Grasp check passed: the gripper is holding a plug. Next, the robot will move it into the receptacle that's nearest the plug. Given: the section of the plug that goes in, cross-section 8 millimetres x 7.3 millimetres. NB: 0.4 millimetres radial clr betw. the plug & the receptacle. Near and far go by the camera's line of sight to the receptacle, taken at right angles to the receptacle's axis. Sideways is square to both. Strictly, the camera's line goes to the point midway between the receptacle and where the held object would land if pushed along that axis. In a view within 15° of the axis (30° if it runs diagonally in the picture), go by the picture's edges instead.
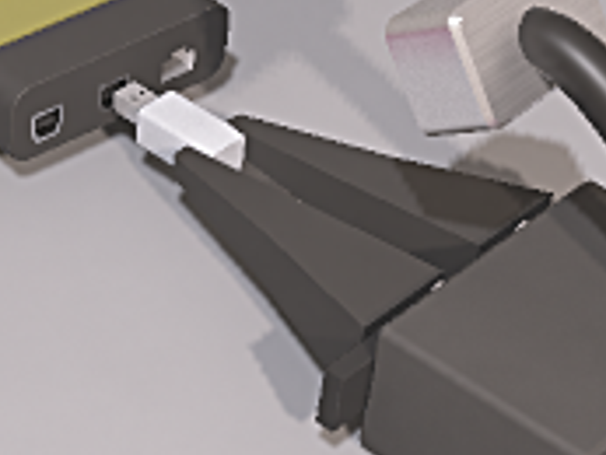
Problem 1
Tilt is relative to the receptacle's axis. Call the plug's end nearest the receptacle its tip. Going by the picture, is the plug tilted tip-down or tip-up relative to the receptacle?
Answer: tip-down
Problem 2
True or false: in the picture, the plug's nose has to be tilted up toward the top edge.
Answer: True
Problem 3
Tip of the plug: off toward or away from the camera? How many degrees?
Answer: Toward, 5°
